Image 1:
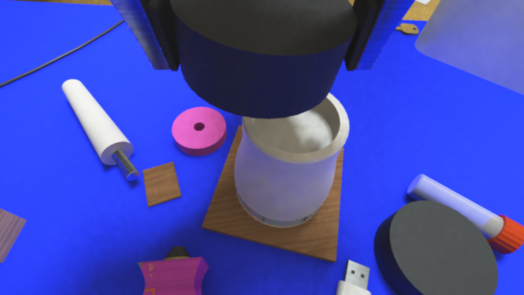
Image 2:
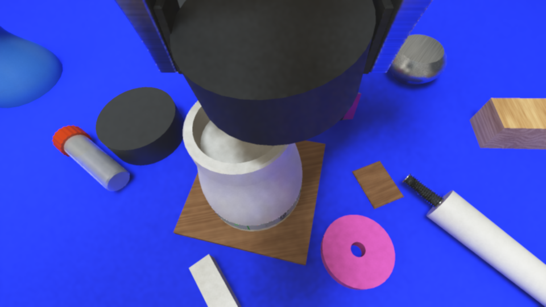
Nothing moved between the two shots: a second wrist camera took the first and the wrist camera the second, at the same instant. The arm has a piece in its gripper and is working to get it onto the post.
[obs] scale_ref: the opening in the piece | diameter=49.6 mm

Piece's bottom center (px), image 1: (258, 63)
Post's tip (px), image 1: (296, 116)
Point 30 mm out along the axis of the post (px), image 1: (309, 59)
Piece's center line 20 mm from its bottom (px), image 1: (265, 6)
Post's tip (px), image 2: (238, 122)
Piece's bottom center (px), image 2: (277, 75)
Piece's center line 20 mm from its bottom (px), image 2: (269, 23)
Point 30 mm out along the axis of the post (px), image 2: (223, 68)
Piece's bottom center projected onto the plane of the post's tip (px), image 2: (279, 122)
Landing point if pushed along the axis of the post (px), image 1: (256, 113)
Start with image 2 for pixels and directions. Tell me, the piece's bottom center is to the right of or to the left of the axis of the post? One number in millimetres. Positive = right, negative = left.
17.2
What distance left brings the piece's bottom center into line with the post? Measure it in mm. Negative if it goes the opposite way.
17.2
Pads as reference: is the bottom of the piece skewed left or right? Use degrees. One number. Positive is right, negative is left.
6.6
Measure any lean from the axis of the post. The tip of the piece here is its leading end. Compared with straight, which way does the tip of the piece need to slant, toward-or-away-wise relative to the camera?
Toward the camera
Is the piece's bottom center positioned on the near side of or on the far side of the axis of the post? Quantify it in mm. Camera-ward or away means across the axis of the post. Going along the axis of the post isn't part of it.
Near side, 3.3 mm
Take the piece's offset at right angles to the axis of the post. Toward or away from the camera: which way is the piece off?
Toward the camera
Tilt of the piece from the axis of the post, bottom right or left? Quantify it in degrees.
Right, 4.5 deg
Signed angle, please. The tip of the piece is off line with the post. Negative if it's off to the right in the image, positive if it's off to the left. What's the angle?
-4.5°
